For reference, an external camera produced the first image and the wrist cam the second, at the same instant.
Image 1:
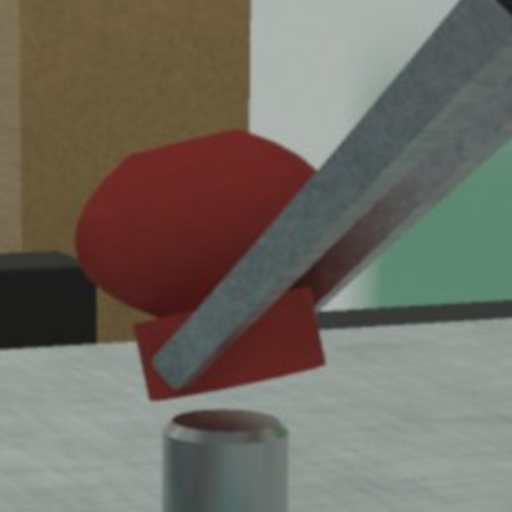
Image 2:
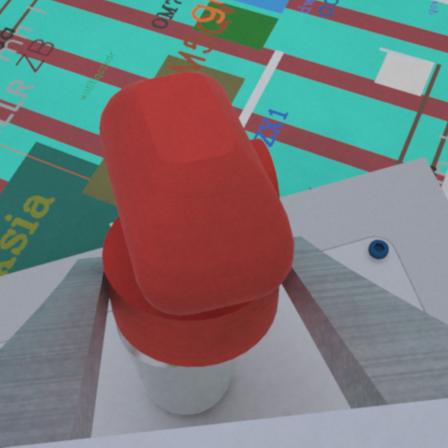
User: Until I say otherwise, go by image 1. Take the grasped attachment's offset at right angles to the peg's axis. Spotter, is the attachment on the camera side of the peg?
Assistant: No
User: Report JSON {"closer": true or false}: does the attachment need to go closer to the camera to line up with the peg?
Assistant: {"closer": true}
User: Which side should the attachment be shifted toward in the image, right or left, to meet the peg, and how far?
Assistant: Left, 2.2 mm
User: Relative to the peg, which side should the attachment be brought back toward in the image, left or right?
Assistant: Left
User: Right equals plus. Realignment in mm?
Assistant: -2.2 mm
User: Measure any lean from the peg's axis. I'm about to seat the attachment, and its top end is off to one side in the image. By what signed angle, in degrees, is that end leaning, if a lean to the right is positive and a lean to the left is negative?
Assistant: -12.6°
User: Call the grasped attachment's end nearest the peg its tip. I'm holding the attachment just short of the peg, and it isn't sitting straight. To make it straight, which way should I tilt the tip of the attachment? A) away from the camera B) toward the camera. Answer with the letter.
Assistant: A
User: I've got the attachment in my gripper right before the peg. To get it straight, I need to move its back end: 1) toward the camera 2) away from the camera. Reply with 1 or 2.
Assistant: 1
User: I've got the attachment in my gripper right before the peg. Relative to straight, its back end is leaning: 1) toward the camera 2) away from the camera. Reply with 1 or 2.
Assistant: 2
